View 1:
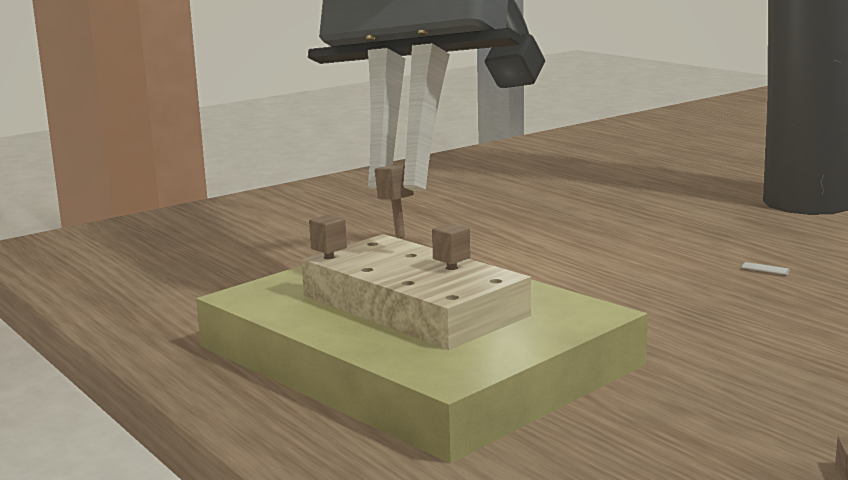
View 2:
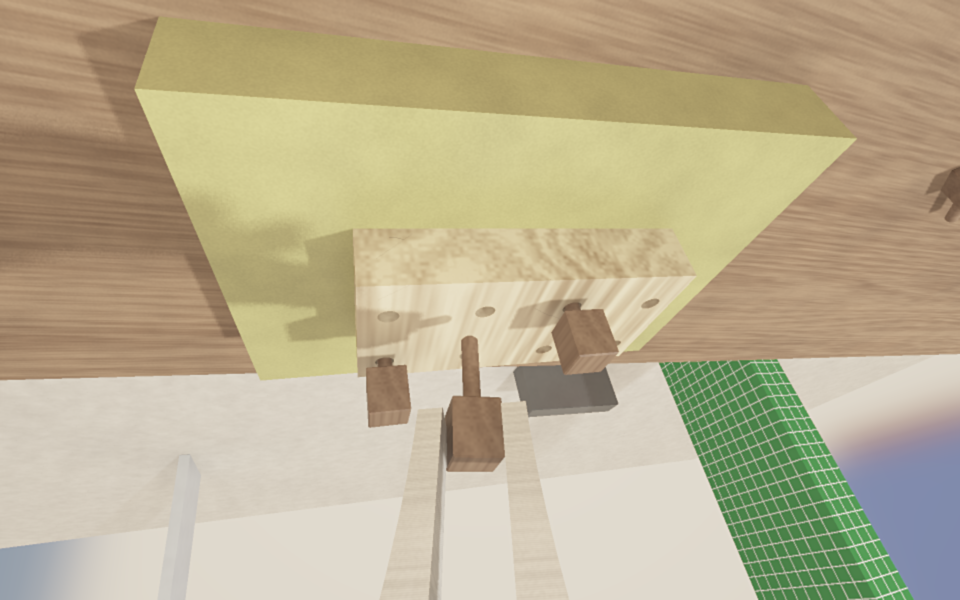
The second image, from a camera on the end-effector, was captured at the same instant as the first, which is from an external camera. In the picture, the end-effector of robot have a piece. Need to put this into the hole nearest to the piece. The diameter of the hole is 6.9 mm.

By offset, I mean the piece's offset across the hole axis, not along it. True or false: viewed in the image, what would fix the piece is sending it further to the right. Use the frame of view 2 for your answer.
True

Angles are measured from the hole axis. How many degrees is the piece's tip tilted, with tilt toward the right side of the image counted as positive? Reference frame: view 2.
7°

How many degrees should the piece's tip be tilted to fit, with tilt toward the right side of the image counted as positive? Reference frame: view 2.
-7°

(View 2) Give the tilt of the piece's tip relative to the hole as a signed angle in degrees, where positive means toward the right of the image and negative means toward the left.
+7°

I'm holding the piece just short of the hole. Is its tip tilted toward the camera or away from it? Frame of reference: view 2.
Away from the camera.

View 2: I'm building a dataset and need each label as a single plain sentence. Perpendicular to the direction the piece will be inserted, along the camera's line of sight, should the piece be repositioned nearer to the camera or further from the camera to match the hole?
It should be repositioned further from the camera.

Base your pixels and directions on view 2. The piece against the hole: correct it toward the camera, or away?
away

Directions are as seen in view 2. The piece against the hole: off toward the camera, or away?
toward the camera
